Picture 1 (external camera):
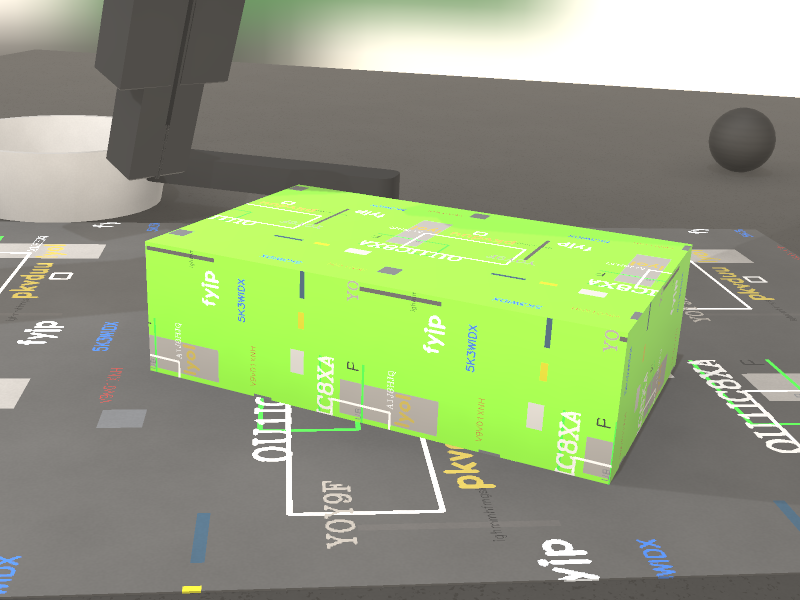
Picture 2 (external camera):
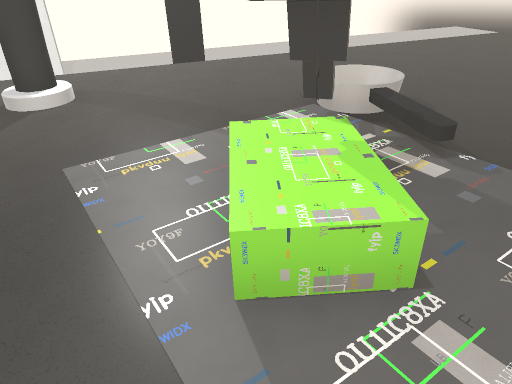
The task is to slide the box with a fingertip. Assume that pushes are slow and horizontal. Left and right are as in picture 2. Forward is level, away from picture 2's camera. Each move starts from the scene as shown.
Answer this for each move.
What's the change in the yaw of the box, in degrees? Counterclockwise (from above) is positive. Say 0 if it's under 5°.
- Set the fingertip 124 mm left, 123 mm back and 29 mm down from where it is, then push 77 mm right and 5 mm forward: -15
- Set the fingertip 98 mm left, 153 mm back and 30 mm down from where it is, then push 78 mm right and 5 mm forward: 0
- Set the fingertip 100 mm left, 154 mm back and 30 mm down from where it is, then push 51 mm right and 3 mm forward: 0
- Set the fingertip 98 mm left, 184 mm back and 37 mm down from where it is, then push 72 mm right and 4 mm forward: 35
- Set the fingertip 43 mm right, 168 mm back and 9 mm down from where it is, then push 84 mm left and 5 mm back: -36
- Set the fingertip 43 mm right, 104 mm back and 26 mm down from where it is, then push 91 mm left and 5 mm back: 41
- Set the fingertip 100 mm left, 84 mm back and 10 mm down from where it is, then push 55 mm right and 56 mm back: -19
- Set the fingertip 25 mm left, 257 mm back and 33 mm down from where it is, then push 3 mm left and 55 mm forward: 0
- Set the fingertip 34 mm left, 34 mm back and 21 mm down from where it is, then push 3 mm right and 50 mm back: 0
